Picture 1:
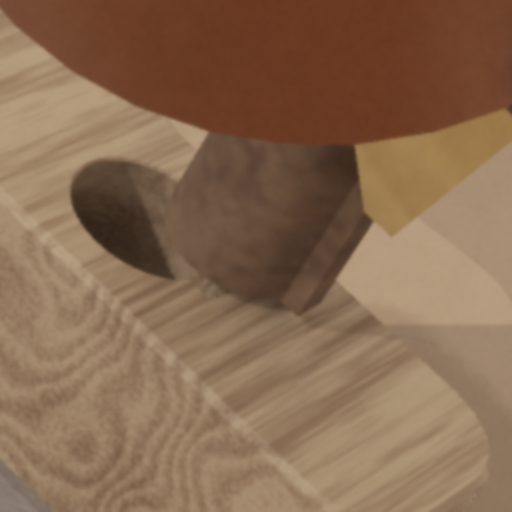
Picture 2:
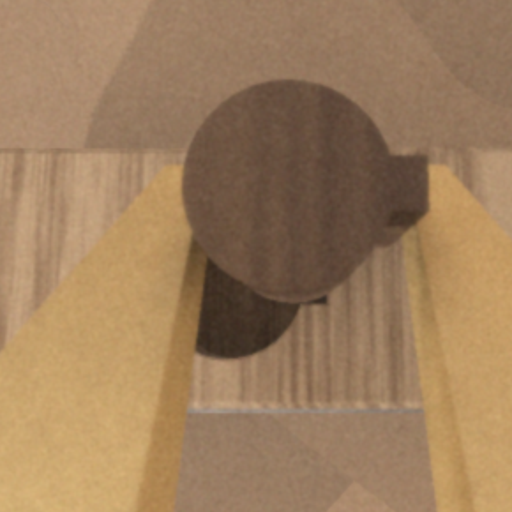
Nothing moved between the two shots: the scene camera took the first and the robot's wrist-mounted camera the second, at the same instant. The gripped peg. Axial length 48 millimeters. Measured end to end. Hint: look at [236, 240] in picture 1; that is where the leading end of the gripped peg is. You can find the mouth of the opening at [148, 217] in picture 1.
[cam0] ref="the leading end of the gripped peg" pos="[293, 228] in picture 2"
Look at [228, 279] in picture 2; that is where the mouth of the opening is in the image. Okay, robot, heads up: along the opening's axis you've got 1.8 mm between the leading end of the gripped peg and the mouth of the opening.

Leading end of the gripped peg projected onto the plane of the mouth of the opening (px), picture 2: [294, 230]
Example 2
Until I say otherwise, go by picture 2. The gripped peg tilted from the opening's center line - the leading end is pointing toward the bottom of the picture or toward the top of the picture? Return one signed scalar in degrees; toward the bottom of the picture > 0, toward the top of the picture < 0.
-2
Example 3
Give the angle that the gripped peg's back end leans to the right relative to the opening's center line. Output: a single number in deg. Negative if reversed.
1
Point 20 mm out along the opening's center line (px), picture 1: [216, 102]
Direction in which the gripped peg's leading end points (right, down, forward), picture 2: [0.00, 0.24, 0.97]
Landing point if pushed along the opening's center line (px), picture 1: [230, 250]
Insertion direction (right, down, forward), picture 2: [0.01, 0.28, 0.96]
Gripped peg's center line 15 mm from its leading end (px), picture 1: [287, 157]
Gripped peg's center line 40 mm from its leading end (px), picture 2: [289, 193]
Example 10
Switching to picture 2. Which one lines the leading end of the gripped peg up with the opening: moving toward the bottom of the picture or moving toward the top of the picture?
Down
